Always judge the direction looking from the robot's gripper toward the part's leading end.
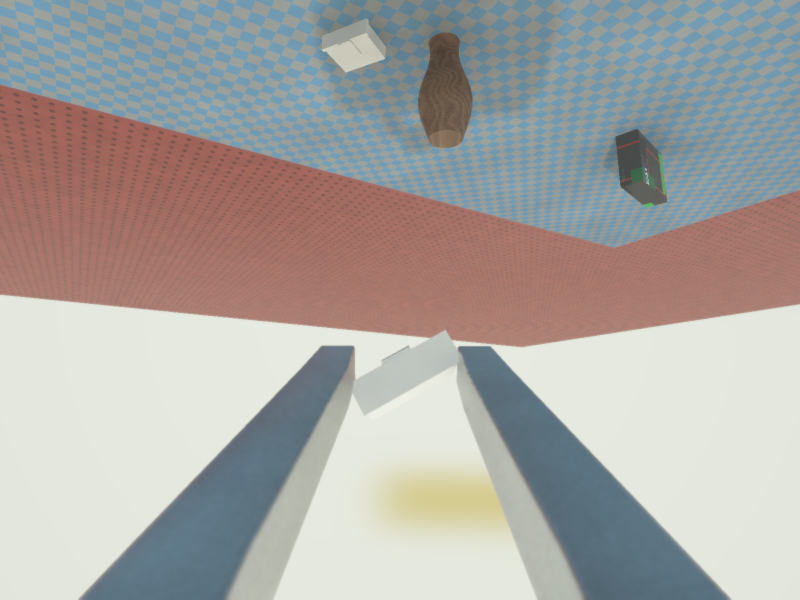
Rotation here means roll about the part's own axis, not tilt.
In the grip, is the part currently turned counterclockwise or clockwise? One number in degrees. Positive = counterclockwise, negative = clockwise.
30
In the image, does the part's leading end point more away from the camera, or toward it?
away
